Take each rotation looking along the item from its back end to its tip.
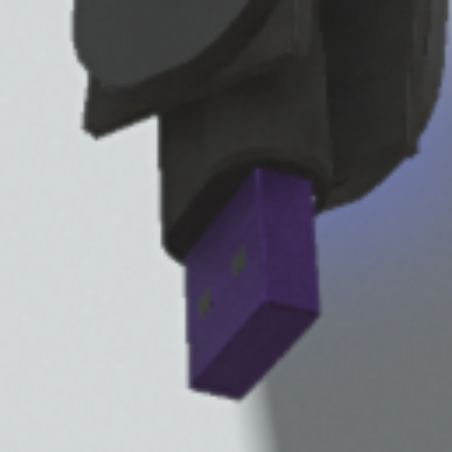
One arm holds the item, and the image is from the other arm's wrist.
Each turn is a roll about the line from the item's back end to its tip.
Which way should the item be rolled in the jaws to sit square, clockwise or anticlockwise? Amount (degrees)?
26° anticlockwise
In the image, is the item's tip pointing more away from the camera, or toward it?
Toward
